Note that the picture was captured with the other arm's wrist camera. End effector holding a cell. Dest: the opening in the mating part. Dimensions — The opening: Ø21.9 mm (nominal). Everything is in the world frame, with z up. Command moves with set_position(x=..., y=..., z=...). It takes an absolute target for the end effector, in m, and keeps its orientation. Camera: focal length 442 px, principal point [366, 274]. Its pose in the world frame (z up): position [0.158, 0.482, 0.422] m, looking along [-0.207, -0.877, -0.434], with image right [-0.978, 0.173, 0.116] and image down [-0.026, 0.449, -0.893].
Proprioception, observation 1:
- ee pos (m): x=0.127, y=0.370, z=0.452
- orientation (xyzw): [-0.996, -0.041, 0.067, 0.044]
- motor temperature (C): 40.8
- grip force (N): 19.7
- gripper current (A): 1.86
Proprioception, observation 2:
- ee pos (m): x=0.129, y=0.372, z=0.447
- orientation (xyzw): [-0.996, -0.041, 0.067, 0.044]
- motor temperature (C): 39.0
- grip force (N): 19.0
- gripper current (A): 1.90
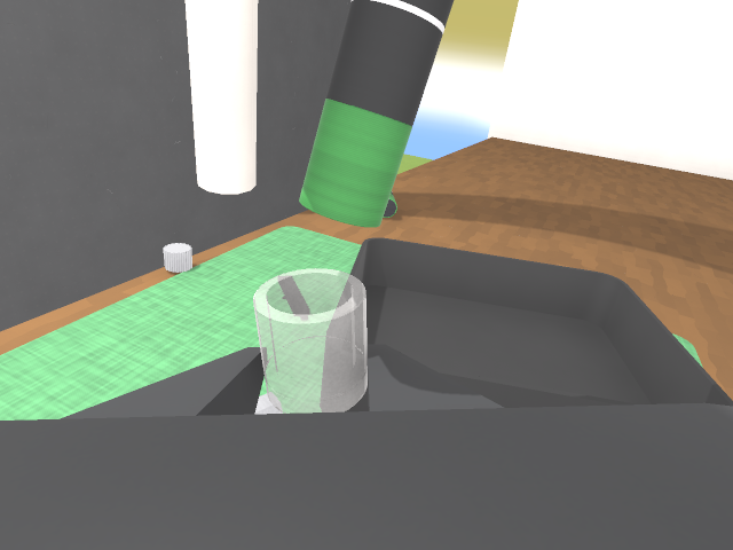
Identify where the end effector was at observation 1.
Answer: x=0.127, y=0.370, z=0.452

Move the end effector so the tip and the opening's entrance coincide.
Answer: set_position(x=0.136, y=0.378, z=0.428)

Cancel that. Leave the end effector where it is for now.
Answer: set_position(x=0.129, y=0.372, z=0.447)
